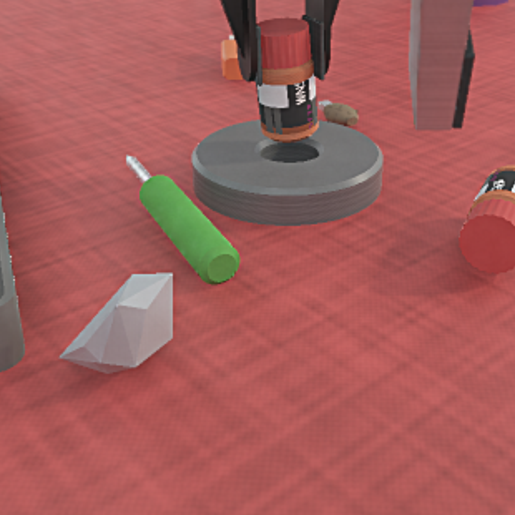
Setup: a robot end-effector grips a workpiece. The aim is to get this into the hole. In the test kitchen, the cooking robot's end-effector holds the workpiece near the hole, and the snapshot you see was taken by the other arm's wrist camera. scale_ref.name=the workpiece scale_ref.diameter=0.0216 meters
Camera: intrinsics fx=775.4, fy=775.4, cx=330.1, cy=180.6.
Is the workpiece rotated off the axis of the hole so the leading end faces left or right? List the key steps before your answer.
Leading end at [290, 132]
30 mm back along its center line: [282, 57]
If it were straight, that would be at [290, 55]
The difference has a component of 7.8 px left
At about 2.76 px/mm, that's 7.8 / 2.76 = 2.8 mm
Its back end leans asin(2.8 / 30) = 5° that way, so its leading end points right
Answer: right
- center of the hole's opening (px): [289, 148]
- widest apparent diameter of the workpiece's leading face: 46 px
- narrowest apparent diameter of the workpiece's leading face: 20 px
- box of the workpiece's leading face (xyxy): [267, 122, 313, 142]
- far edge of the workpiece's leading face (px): [290, 122]
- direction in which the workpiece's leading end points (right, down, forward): [0.07, 0.87, 0.49]
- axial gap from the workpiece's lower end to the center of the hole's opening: 6.8 mm
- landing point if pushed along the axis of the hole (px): [290, 148]
